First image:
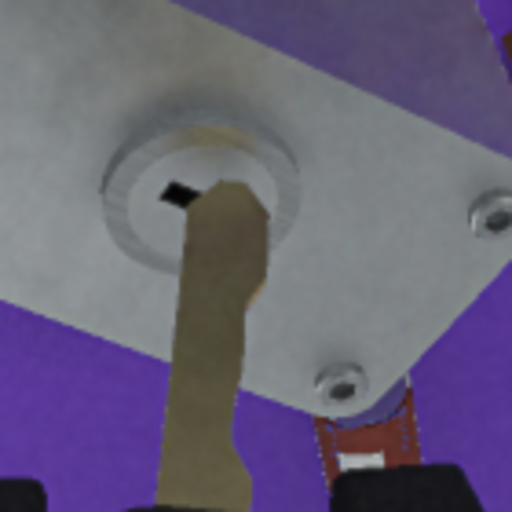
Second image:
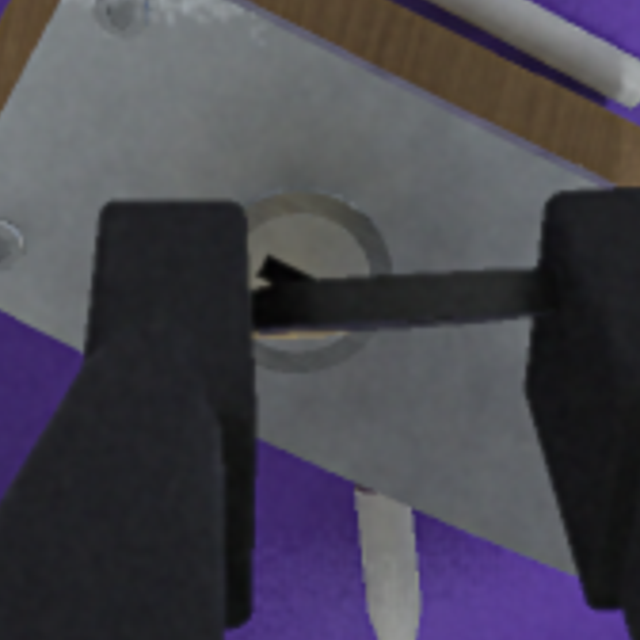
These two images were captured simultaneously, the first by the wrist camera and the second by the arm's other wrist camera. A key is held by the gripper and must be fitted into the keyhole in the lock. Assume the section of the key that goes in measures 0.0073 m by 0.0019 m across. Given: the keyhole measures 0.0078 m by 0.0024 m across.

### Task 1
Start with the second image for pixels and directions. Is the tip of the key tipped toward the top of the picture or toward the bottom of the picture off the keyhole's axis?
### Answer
Down
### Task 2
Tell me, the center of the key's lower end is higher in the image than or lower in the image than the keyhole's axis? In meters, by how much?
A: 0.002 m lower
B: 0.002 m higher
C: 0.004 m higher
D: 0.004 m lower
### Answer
D
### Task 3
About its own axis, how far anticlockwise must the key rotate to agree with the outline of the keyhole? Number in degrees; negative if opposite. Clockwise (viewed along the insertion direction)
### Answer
-27.9
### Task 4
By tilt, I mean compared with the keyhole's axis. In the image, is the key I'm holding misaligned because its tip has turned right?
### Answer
No
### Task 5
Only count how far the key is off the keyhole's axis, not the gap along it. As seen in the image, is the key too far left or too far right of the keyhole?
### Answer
Too far left
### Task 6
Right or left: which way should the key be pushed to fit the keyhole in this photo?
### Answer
It should be pushed to the right.
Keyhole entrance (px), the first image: (202, 204)
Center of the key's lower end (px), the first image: (232, 187)
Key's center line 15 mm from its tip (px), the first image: (219, 340)
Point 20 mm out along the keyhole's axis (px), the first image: (224, 369)
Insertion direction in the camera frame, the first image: [0.03, -0.54, 0.84]
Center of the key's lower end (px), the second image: (277, 328)
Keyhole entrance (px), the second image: (298, 283)
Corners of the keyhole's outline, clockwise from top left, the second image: (267, 253), (342, 290), (330, 312), (255, 276)
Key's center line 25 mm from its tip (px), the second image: (343, 315)
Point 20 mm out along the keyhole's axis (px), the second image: (317, 334)
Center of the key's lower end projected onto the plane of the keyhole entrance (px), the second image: (276, 323)
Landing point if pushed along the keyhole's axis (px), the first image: (229, 171)
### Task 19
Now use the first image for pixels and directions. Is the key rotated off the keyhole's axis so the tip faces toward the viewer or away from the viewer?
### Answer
Toward
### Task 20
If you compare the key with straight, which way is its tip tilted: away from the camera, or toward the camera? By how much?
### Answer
Toward the camera, 14.0 degrees
